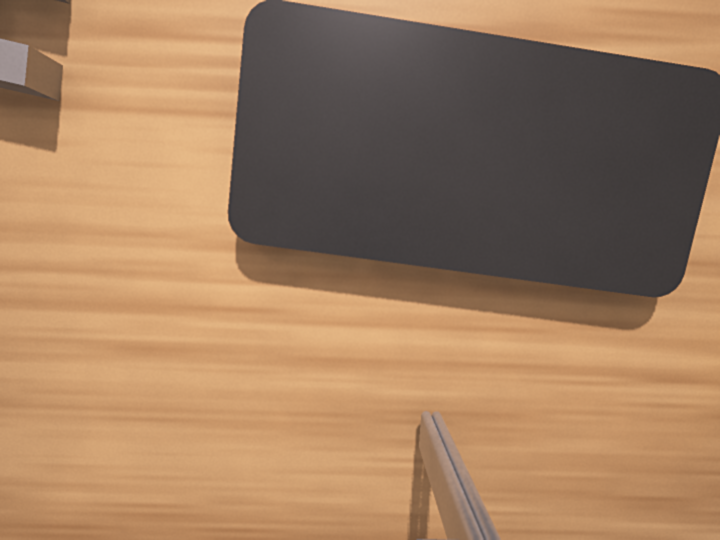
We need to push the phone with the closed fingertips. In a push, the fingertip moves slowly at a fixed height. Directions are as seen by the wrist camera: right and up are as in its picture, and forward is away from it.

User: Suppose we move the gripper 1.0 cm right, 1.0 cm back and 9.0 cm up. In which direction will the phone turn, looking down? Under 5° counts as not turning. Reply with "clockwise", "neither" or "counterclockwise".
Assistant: neither

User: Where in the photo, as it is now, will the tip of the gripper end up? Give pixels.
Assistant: (469, 152)

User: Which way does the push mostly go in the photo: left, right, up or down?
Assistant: up

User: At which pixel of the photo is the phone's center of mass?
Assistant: (471, 161)

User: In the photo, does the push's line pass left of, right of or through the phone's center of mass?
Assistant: Through it

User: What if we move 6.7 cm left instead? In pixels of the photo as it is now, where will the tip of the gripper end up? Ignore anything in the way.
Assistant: (229, 429)
